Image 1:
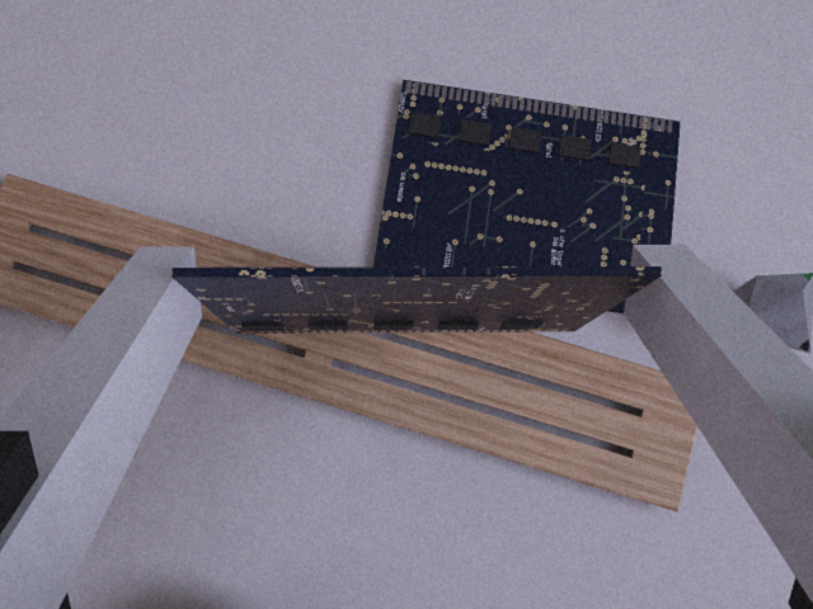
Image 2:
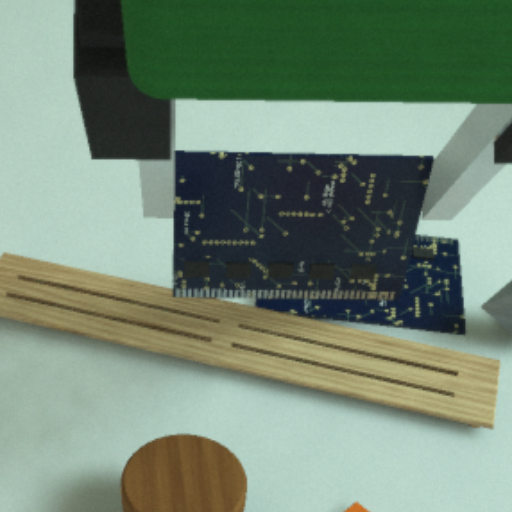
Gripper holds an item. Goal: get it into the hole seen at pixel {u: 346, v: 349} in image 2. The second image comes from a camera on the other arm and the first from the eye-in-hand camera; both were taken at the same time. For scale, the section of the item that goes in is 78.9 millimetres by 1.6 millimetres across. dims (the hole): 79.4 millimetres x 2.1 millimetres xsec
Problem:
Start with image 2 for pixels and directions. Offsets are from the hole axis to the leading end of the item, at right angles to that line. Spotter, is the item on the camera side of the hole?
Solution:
No

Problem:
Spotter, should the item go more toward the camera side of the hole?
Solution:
Yes

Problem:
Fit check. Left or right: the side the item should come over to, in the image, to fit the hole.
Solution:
Right

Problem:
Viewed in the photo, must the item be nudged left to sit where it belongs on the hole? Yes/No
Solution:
No

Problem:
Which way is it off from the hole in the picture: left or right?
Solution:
Left

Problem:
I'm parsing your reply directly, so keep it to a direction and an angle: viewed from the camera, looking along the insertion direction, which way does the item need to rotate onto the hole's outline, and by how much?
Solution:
clockwise 17°
